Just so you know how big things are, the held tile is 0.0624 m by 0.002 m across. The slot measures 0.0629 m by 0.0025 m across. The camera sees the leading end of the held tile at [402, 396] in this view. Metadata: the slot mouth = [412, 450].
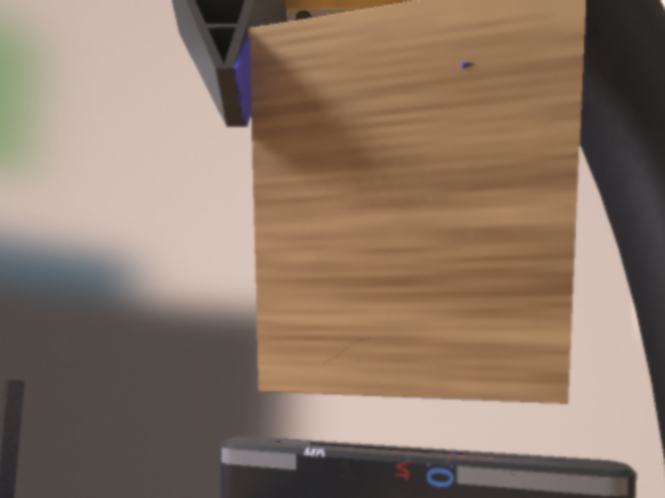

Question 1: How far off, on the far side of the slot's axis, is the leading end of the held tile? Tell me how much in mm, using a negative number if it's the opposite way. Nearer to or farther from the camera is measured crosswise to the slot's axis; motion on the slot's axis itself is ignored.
-5.3
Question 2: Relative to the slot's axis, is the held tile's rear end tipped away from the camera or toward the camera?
Toward
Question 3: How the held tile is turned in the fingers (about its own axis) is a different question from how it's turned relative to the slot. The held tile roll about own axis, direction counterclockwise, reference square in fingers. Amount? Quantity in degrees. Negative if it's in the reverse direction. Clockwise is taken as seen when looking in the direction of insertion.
-14.2
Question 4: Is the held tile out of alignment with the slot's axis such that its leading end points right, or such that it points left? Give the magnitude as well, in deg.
0.4° right
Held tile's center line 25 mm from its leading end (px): [402, 270]
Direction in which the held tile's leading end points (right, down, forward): [0.01, 0.99, 0.13]
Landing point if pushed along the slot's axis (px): [401, 455]
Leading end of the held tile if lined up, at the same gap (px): [413, 394]
